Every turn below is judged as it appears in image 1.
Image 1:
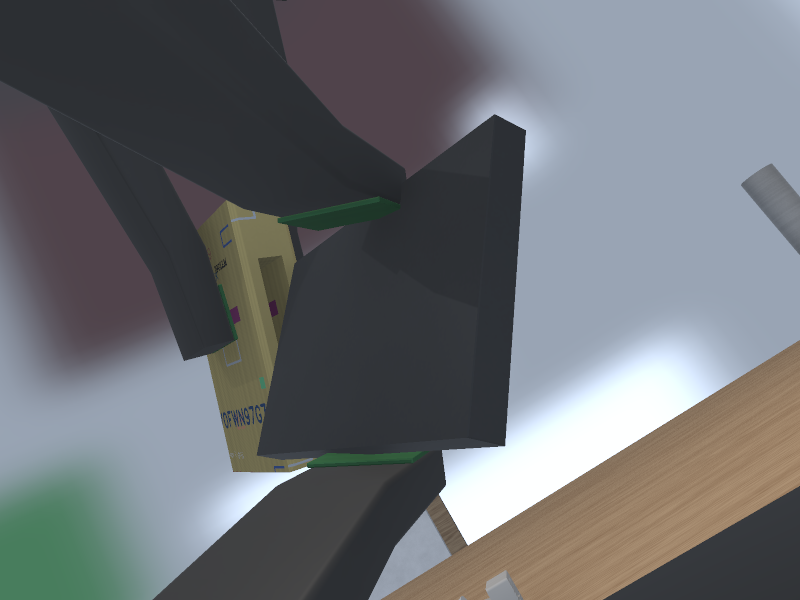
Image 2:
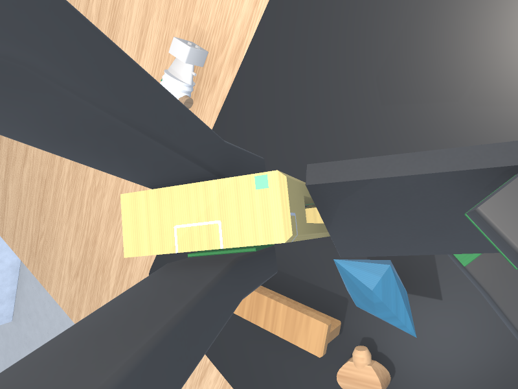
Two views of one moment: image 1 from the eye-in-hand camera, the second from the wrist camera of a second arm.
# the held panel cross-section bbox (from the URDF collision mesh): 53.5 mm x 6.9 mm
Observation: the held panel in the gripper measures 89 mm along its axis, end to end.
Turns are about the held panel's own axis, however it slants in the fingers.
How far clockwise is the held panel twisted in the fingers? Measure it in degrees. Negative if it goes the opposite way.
21

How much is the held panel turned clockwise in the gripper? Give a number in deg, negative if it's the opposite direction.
21
